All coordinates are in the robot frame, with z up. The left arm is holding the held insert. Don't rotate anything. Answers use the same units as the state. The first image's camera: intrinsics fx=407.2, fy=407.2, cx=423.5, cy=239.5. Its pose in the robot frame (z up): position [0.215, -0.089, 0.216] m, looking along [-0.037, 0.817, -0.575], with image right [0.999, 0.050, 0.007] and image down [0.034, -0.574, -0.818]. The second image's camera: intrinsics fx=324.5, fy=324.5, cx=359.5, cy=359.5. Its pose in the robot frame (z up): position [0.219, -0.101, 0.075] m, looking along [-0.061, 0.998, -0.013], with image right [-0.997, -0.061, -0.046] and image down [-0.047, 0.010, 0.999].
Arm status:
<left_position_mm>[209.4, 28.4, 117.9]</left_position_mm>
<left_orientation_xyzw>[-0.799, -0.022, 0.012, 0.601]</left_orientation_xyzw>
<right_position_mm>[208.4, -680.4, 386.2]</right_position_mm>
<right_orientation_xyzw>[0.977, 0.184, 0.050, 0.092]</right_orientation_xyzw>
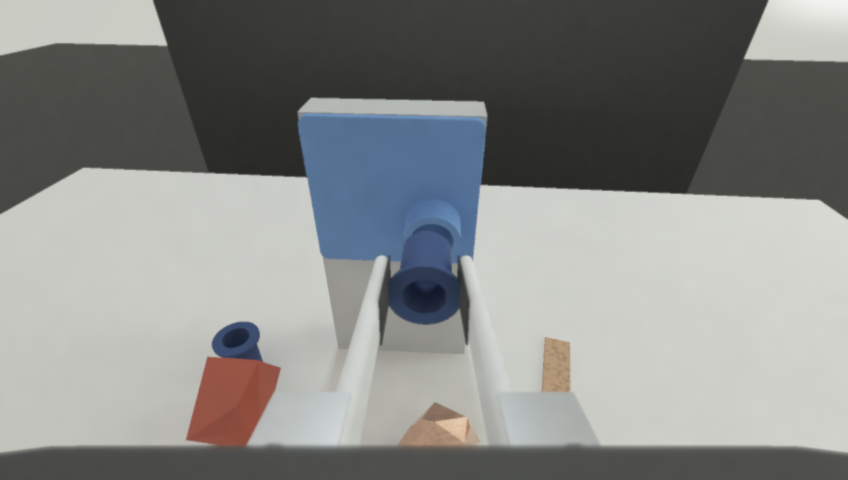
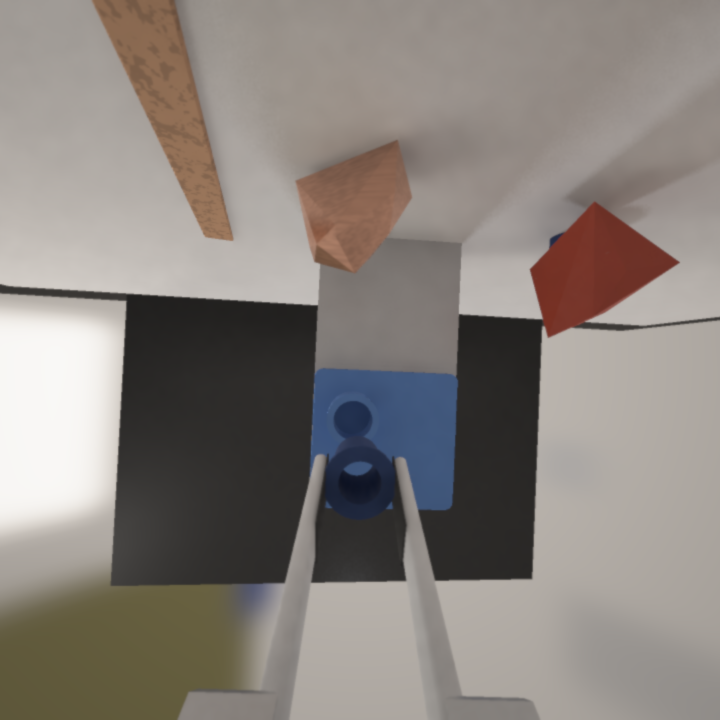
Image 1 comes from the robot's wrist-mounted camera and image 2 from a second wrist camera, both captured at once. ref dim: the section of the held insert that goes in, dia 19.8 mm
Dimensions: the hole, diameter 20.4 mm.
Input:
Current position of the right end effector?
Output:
[208.4, -680.4, 386.2]

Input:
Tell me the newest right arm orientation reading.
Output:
[0.977, 0.184, 0.050, 0.092]
